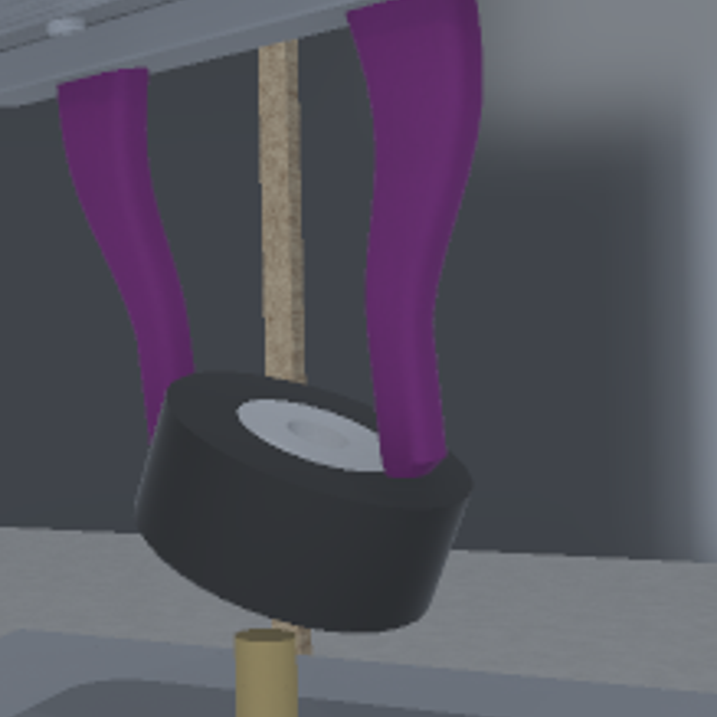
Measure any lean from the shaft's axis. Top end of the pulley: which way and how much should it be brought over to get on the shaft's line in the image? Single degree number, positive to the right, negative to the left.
-17°

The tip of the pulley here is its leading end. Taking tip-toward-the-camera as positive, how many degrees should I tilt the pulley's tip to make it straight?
15 degrees

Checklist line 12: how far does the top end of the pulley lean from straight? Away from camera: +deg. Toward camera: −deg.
-15°

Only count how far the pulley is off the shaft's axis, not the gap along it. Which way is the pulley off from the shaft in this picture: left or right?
right

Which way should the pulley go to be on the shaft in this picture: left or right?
left

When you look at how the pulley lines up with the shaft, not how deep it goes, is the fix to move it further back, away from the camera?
No

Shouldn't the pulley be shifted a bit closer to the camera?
Yes

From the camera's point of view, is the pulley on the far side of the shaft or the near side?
The far side
